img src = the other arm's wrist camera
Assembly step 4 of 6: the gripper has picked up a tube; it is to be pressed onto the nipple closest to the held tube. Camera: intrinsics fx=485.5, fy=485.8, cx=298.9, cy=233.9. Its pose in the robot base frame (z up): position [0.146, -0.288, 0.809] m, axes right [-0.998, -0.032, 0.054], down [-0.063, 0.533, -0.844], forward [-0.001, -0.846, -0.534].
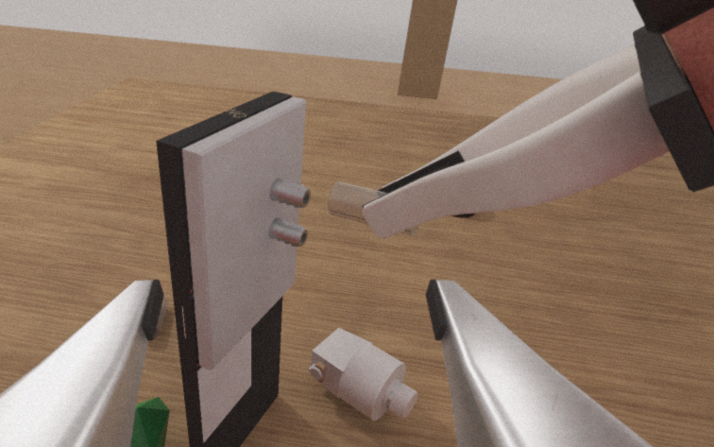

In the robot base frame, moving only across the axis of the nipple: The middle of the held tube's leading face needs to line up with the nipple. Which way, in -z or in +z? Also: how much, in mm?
4 mm -z
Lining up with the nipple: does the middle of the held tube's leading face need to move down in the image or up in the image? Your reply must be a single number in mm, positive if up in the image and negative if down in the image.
-3
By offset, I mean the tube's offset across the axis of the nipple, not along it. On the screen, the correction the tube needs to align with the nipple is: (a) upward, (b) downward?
(b) downward
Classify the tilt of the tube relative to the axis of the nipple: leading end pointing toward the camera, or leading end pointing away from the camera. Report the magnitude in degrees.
1° away
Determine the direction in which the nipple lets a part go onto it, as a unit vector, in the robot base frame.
[0.89, -0.46, 0.00]
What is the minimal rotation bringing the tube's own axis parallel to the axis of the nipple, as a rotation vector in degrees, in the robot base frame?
[-1, -2, 0]
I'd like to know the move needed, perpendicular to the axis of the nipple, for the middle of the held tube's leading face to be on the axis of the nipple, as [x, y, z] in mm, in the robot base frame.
[0.1, 0.2, -3.6]
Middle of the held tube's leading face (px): (334, 198)
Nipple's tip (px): (306, 198)
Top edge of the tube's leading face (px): (339, 181)
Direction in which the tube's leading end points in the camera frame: [-0.88, -0.26, 0.41]
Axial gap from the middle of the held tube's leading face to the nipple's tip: 11 mm
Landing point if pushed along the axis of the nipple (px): (307, 190)
